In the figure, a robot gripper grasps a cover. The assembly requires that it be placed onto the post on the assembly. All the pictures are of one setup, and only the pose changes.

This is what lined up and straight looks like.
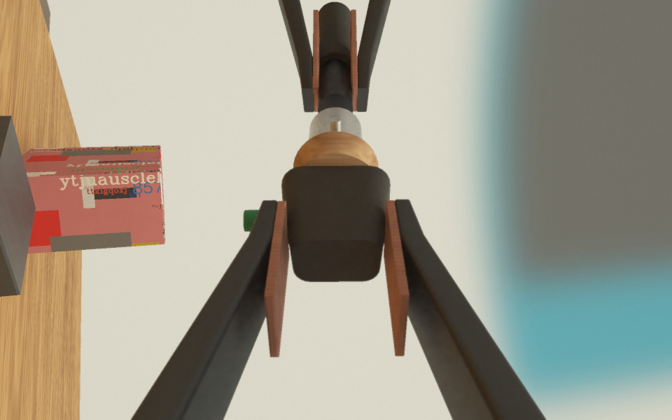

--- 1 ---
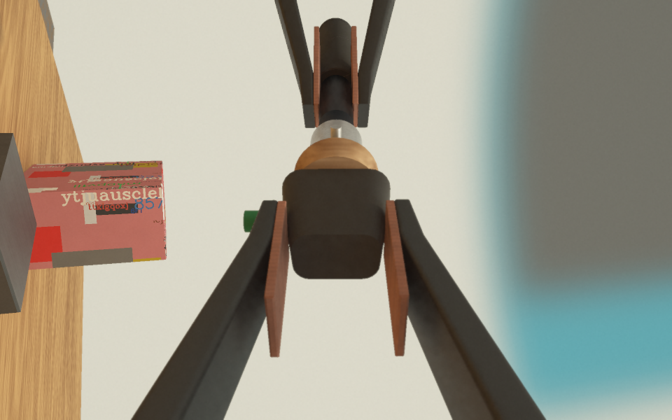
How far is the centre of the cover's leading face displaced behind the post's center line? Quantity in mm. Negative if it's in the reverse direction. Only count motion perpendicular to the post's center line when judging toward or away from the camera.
0.1
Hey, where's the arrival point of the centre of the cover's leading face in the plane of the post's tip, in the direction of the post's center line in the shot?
[336, 126]

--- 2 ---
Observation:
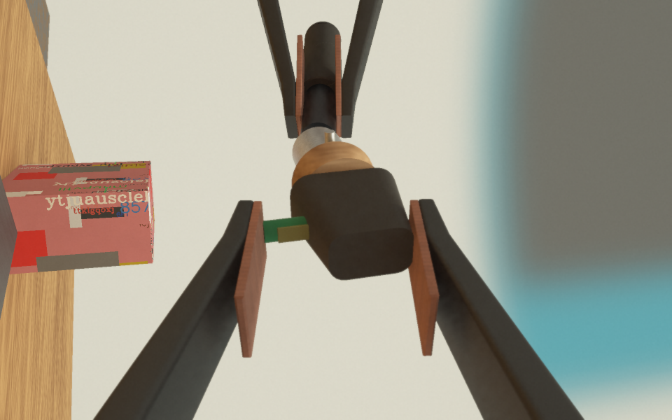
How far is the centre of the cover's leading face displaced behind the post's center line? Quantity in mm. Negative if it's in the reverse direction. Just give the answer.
-0.3
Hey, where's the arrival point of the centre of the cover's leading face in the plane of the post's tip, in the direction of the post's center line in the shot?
[318, 138]

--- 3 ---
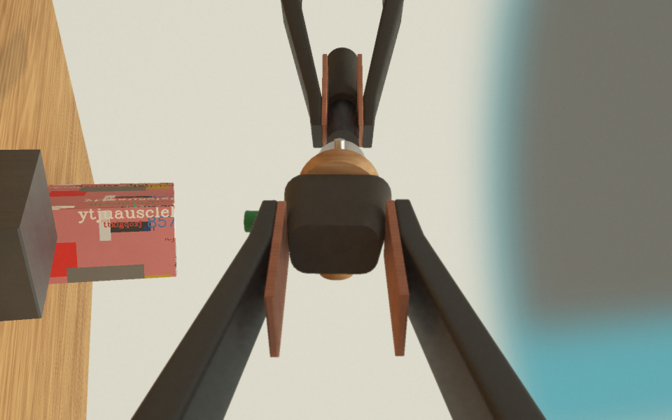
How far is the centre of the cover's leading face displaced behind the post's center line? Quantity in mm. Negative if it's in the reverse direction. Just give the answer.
-4.1
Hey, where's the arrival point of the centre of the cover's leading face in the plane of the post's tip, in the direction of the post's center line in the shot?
[341, 136]

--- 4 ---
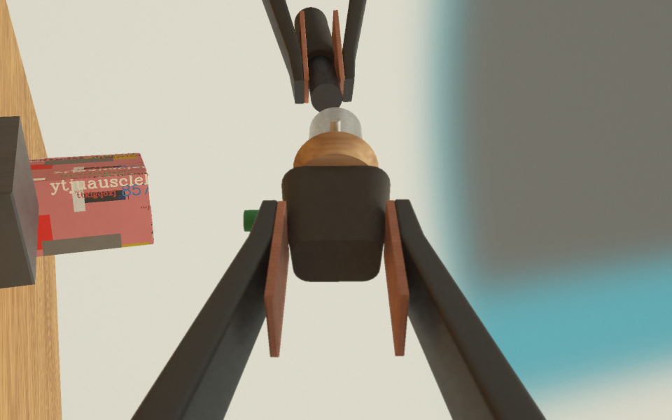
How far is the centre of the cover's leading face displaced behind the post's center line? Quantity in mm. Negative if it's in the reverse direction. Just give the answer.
-5.2
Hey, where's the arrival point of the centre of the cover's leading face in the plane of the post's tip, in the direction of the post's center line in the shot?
[326, 87]

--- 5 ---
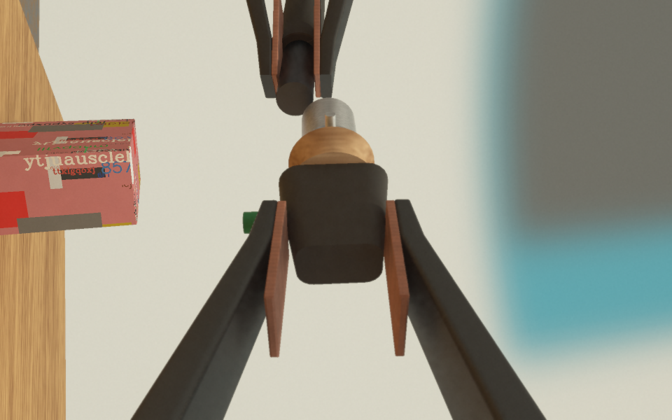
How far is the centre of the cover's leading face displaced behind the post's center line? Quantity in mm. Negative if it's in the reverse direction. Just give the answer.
3.5
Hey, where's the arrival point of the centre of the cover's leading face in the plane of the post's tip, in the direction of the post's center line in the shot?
[328, 110]

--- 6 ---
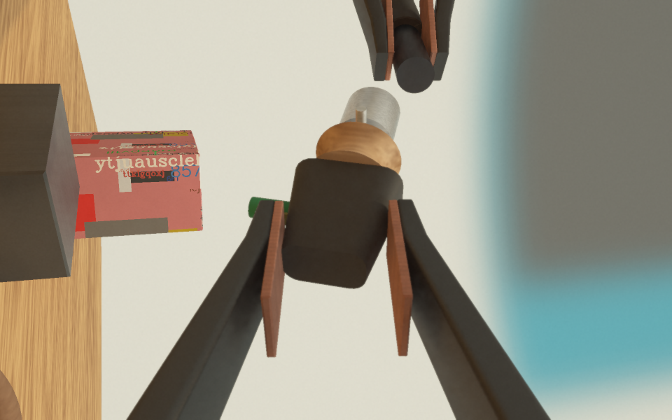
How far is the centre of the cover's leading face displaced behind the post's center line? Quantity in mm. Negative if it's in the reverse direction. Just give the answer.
4.5
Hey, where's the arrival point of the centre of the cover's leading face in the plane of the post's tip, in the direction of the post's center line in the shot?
[371, 97]

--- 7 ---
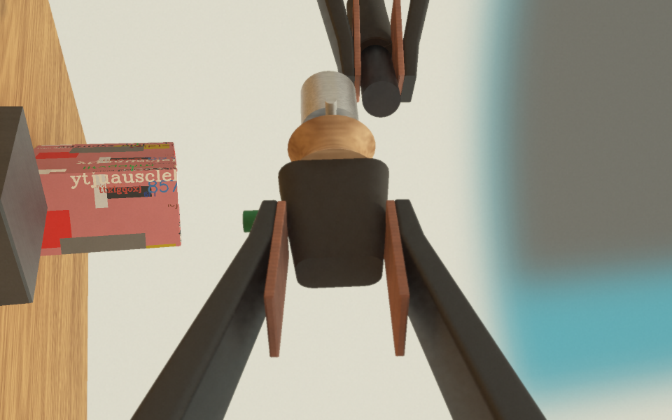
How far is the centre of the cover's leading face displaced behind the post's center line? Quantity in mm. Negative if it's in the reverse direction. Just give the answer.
-5.4
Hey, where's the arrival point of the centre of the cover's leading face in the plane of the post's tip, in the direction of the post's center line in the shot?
[328, 90]
